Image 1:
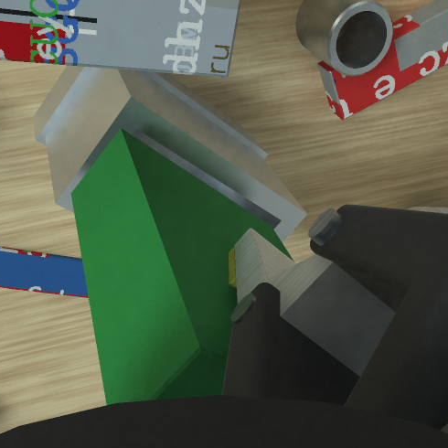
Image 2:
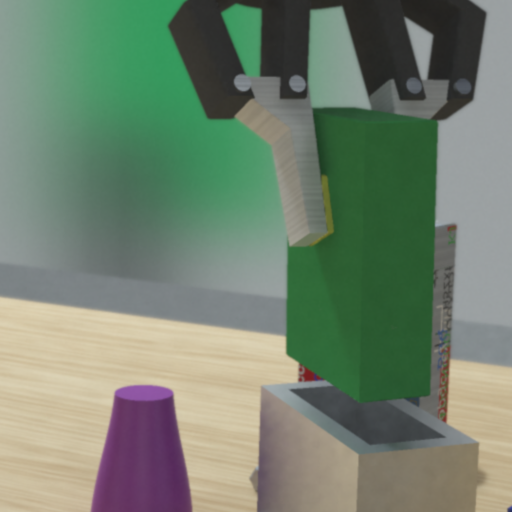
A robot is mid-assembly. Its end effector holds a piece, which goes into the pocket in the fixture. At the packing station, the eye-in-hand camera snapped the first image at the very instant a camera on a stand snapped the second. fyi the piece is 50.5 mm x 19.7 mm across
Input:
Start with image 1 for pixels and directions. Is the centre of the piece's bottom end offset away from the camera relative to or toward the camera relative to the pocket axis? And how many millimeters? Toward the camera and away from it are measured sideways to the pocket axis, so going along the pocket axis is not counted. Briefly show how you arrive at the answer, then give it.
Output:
Image 1: leading end at (178, 210), pocket at (192, 209)
Image 2: leading end at (354, 375), pocket at (363, 412)
Let g be the gap along the axis, d the offset away from image 1's camera, and s the offset to the right in image 1
s ≈ -3.2 mm
In image 1 it looks -1.3 mm out along the axis: 0.57 g + 0.82 d + 0.01 s = -1.3
In image 2 it looks 9.7 mm out along the axis: 0.96 g - 0.28 d - 0.02 s = 9.7
Solving: g = 8.0 mm, d = -7.1 mm
Answer: Toward, 7.1 mm
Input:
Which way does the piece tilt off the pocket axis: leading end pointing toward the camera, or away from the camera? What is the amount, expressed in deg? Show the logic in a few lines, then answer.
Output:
Leading end at (178, 210)
30 mm back along its center line: (210, 283)
If it were straight, that would be at (212, 281)
The difference has a component of 0.7 px away from the camera
At about 3.48 px/mm, that's 0.7 / 3.48 = 0.2 mm
Its tail end leans asin(0.2 / 30) = 0° that way
Answer: 0°
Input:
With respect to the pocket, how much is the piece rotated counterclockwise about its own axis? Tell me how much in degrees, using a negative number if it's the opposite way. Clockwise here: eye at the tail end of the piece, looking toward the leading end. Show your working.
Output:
Across its leading end, its midline runs from (156, 236) to (202, 182)
Matched to the pocket, that would run from (157, 237) to (201, 182)
So it's rolled about 1° clockwise
Answer: -1
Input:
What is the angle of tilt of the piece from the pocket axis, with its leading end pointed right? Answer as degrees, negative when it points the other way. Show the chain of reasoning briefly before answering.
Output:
Leading end at (178, 210)
30 mm back along its center line: (210, 283)
If it were straight, that would be at (212, 281)
The difference has a component of 2.7 px left
At about 4.68 px/mm, that's 2.7 / 4.68 = 0.6 mm
Its tail end leans asin(0.6 / 30) = 1° that way, so its leading end points right
Answer: +1
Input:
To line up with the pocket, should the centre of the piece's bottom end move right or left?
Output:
Right
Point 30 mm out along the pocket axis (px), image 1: (225, 275)
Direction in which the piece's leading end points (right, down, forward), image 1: [-0.29, -0.59, 0.76]
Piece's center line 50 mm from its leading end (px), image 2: (358, 190)
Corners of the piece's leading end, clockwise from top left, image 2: (287, 355), (348, 350), (427, 396), (360, 403)
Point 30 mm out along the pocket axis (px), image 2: (367, 300)
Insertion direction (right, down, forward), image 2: [-0.03, 0.99, 0.14]
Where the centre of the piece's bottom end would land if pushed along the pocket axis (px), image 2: (352, 403)
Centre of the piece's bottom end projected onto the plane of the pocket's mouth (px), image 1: (171, 194)
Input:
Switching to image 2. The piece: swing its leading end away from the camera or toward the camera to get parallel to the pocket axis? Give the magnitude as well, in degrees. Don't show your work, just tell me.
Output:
0°
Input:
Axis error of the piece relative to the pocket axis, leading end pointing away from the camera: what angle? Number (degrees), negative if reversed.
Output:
0
